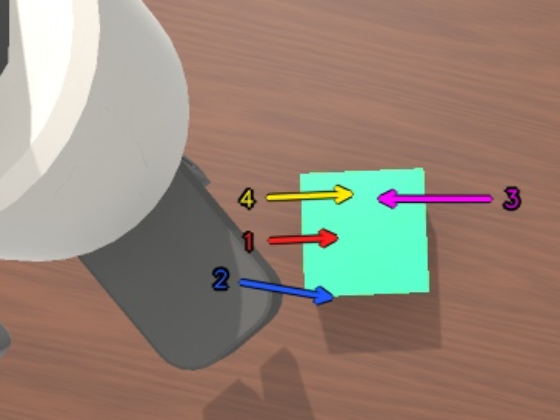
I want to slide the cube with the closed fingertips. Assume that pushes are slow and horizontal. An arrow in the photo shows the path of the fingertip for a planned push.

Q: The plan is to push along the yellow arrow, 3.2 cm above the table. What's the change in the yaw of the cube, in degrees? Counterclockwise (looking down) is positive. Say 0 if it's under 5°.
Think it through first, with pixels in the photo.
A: The push goes from [268, 197] to [349, 194].
In the photo, it goes mostly right.
The center of mass is at [364, 235].
The push's line passes above the center of mass.
Pushing right, above the center of mass, turns it clockwise.
Answer: -31
